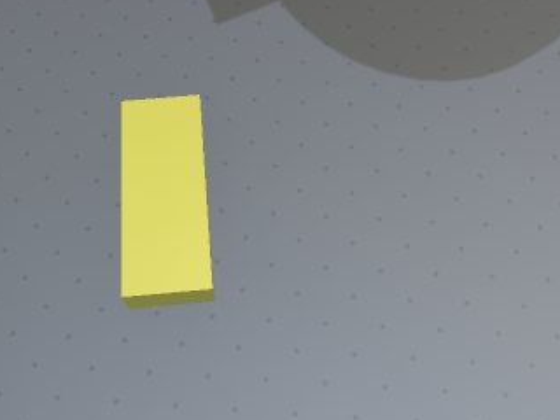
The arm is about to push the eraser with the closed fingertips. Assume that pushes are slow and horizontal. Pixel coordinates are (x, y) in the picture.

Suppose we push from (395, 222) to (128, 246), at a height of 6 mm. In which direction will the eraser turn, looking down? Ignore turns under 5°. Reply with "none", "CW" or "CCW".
CW
